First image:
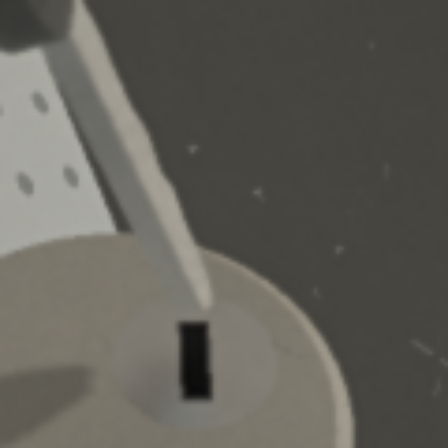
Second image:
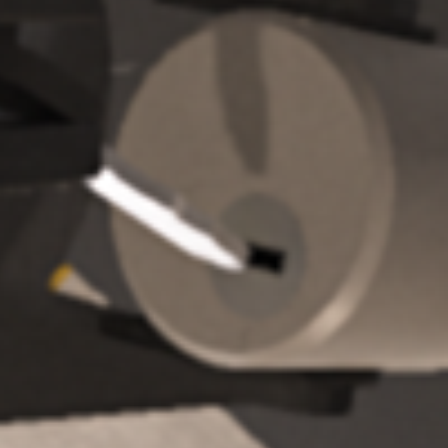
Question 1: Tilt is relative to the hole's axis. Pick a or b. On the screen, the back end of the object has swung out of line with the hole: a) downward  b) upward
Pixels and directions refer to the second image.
b
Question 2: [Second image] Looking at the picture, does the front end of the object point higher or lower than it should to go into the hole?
lower
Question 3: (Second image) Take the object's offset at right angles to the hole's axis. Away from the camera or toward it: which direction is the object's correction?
Away from the camera.
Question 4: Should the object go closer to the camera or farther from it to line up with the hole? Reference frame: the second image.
Farther
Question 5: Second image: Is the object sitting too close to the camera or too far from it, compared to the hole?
Too close
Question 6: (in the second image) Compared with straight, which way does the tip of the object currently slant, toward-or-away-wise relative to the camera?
Away from the camera
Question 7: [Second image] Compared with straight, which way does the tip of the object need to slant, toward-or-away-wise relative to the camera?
Toward the camera
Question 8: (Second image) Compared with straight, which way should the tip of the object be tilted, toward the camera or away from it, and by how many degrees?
Toward the camera, 4°
